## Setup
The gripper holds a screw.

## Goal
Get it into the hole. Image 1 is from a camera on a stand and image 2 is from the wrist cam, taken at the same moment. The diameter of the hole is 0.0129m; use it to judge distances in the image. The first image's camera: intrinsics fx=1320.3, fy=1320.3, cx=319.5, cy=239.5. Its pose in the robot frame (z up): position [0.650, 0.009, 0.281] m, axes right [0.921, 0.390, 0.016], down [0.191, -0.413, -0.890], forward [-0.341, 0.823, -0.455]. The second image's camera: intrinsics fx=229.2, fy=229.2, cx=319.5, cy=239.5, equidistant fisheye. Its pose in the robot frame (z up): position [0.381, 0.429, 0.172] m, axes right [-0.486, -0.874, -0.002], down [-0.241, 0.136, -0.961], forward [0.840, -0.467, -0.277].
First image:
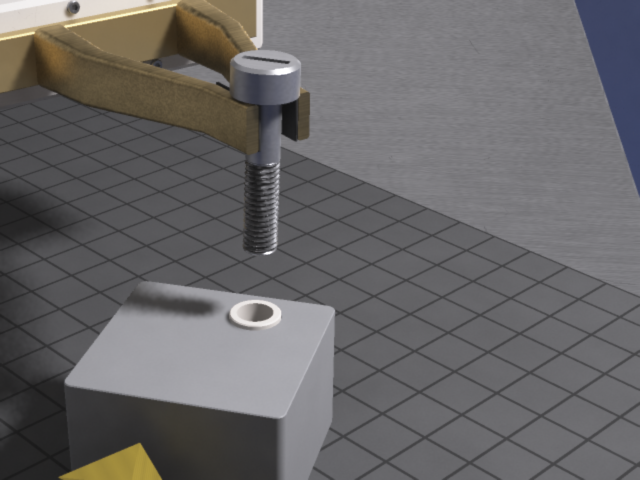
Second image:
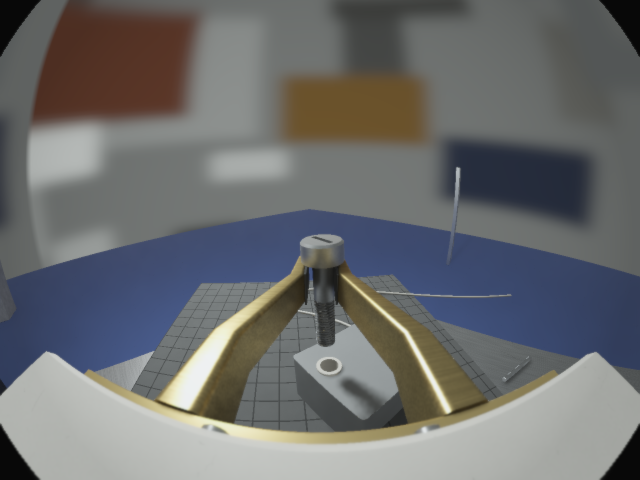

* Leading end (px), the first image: (259, 248)
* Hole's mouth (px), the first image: (255, 312)
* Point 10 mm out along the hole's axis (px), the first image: (255, 287)
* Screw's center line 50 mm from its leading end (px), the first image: (264, 110)
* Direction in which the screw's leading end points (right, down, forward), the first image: [-0.05, 0.90, 0.43]
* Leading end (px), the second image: (325, 341)
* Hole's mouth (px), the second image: (329, 365)
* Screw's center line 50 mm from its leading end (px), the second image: (323, 270)
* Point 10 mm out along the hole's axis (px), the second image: (329, 355)
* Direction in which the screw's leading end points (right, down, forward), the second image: [0.04, 0.96, 0.28]
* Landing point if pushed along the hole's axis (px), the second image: (325, 366)
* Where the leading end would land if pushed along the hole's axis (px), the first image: (260, 309)
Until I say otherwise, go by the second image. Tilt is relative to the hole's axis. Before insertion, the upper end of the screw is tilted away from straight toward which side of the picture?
Left
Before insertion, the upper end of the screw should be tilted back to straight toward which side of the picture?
Right
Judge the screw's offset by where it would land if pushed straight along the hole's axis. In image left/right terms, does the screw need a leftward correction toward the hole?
No
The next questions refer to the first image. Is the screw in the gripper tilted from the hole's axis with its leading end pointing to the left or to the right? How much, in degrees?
Left, 2 degrees
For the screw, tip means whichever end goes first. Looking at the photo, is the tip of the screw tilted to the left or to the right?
To the left.
